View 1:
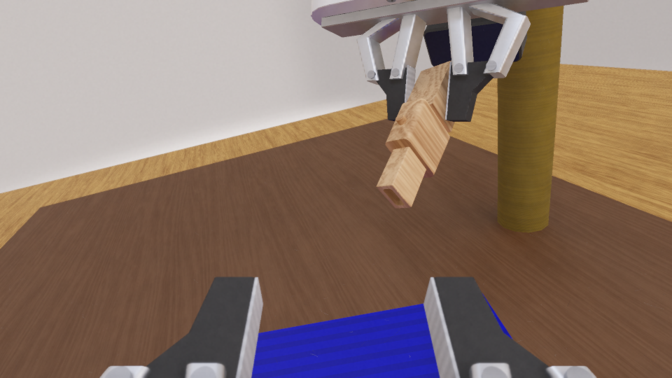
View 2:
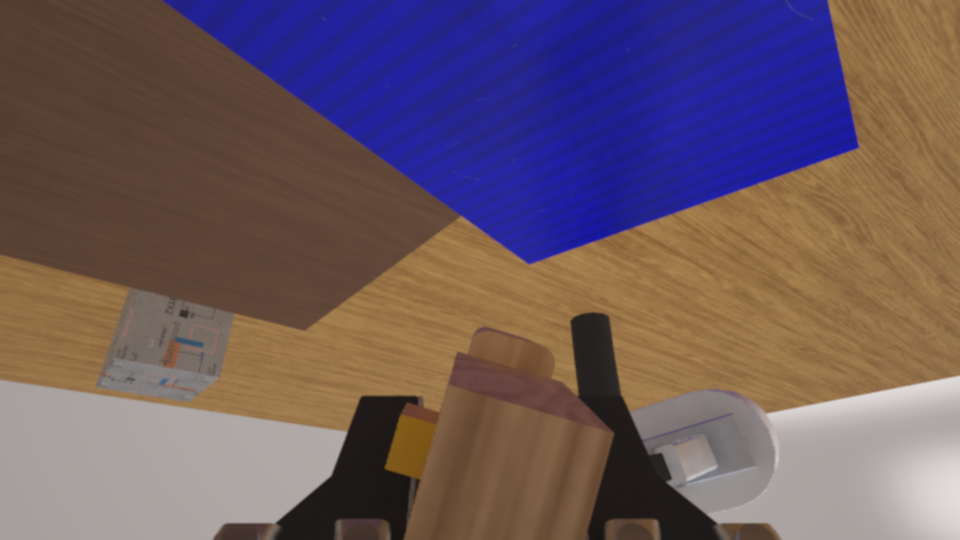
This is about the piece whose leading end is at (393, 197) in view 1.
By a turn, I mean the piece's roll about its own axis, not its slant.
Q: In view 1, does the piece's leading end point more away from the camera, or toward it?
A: toward
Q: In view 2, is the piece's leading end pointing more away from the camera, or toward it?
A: away
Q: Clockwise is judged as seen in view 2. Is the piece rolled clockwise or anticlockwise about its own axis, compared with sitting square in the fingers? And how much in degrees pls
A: clockwise, 16.2 degrees
